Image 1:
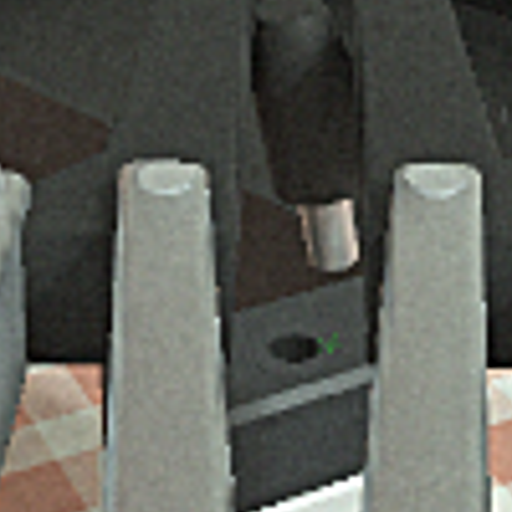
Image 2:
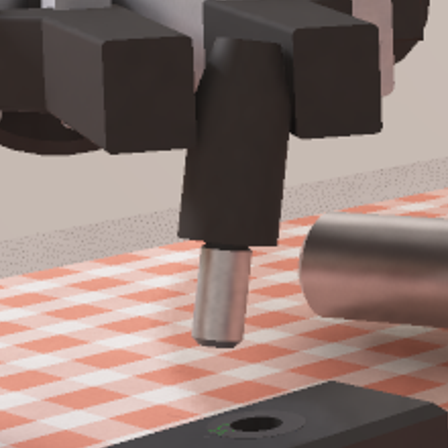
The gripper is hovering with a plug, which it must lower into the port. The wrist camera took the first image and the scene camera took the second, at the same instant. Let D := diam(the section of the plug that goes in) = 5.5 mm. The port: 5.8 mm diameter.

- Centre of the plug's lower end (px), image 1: [335, 261]
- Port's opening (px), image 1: [294, 348]
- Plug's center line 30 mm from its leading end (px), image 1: [291, 26]
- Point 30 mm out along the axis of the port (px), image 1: [296, 104]
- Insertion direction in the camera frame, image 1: [-0.01, 0.93, 0.36]
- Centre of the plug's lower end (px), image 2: [216, 345]
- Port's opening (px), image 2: [256, 424]
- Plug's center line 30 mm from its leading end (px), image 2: [246, 63]
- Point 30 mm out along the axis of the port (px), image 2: [245, 147]
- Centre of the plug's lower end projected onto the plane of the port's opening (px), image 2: [220, 435]
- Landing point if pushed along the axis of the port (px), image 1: [334, 335]
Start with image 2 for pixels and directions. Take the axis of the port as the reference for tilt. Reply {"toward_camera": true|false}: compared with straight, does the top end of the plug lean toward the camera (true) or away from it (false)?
{"toward_camera": false}
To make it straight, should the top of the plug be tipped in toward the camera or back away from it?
It should be tipped 7 degrees in toward the camera.
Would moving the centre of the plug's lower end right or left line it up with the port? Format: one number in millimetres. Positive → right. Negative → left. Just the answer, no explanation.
3.9
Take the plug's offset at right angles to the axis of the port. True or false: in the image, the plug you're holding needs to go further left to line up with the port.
False
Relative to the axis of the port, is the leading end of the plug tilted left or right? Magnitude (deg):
Left, 8 degrees
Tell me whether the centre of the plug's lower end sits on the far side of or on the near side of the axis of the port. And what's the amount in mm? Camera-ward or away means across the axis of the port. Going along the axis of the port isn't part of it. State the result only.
Near side, 3.4 mm
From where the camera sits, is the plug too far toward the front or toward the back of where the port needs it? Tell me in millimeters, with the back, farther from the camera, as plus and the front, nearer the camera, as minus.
-3.4 mm
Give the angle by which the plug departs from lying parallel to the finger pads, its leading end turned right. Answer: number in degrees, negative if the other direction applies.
-10
